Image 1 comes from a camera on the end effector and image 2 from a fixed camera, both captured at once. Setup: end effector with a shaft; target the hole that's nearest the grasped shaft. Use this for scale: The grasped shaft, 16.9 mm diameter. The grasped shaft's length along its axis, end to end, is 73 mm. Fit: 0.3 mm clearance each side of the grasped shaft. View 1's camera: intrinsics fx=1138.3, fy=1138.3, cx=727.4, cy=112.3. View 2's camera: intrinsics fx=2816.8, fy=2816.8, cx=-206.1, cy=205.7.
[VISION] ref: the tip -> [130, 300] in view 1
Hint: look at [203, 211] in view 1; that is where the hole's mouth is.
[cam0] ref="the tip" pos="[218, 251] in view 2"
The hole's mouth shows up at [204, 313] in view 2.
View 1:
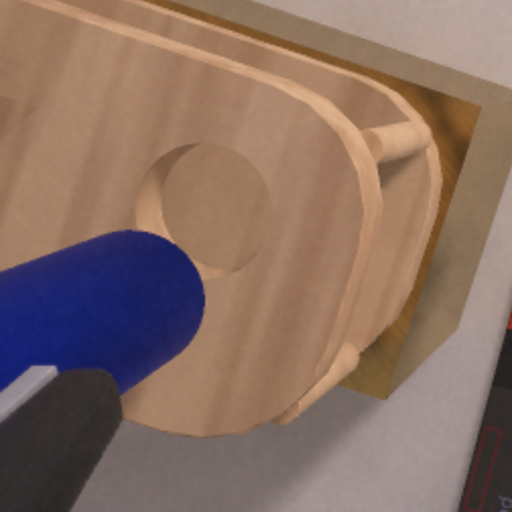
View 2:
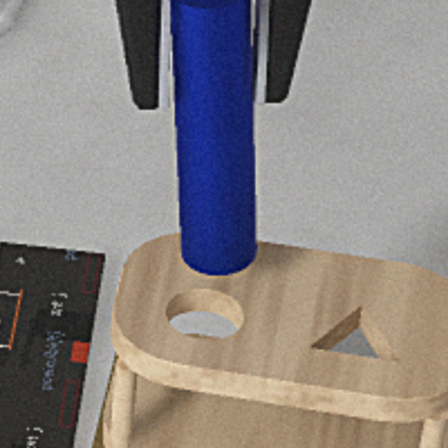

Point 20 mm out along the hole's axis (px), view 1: [119, 235]
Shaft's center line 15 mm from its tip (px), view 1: [71, 331]
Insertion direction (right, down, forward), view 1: [0.00, -0.05, 1.00]
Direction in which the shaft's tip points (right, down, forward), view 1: [-0.11, -0.05, 0.99]
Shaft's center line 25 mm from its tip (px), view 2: [216, 164]
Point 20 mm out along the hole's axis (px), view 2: [212, 245]
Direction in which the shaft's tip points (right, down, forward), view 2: [0.12, 0.77, 0.62]
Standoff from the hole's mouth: 10 mm
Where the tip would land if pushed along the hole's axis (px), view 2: [215, 286]
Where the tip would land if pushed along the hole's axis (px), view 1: [172, 283]

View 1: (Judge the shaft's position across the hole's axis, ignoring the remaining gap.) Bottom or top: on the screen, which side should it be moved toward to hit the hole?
top

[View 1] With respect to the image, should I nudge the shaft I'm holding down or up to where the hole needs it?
up

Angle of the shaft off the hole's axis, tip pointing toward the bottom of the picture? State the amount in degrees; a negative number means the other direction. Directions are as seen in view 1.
-2

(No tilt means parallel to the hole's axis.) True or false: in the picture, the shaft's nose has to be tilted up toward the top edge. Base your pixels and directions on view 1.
False

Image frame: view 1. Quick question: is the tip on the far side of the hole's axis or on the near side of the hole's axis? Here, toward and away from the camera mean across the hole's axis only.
Far side

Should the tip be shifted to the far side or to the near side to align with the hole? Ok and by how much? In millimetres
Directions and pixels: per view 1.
7 mm to the near side

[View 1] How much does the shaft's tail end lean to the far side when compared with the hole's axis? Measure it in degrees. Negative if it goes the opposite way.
-6
